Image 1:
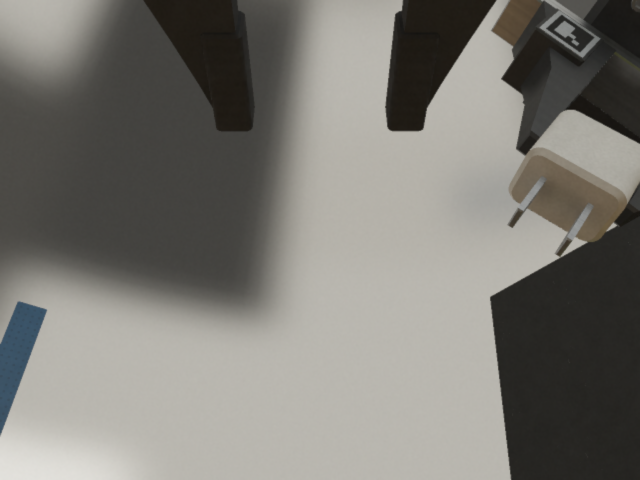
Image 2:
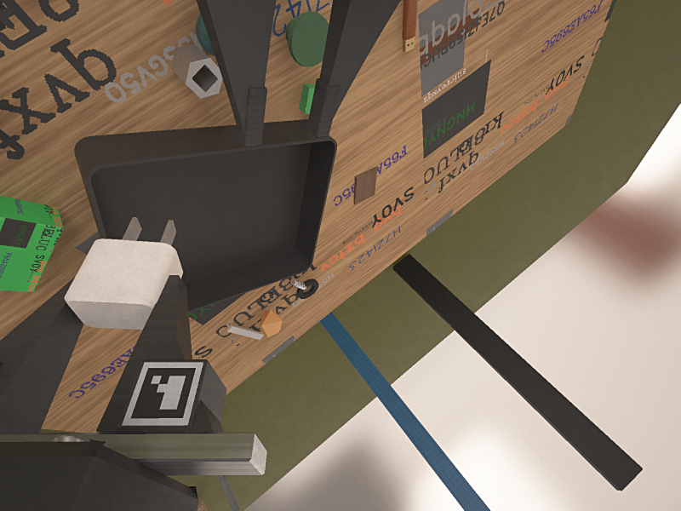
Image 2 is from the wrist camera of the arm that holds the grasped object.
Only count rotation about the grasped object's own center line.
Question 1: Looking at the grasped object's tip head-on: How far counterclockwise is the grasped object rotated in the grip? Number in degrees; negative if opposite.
8
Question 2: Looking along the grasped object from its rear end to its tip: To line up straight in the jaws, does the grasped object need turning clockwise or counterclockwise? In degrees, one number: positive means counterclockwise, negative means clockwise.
8
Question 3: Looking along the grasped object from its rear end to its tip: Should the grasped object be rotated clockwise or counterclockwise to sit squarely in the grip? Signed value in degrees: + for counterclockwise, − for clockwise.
8
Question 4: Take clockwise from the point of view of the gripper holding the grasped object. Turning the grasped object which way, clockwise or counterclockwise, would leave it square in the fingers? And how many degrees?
8 degrees counterclockwise
